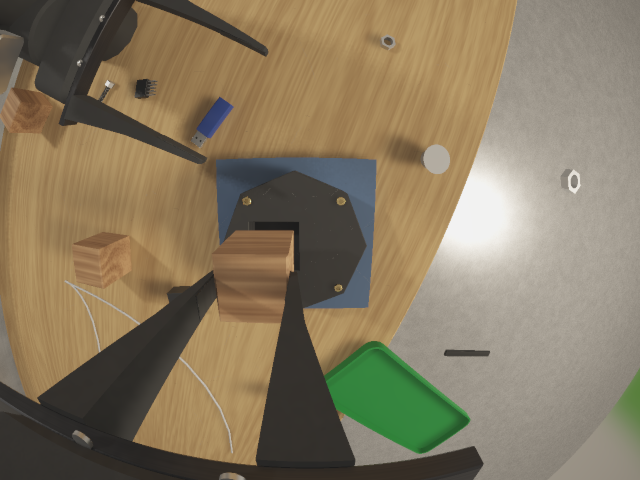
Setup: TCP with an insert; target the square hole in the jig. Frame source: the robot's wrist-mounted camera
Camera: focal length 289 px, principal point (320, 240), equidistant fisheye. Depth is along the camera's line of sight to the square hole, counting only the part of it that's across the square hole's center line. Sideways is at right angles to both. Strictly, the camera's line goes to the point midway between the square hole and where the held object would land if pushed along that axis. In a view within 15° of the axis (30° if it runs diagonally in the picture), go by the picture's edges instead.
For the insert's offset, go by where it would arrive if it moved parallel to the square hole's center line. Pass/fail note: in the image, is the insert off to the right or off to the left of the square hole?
Off to the left
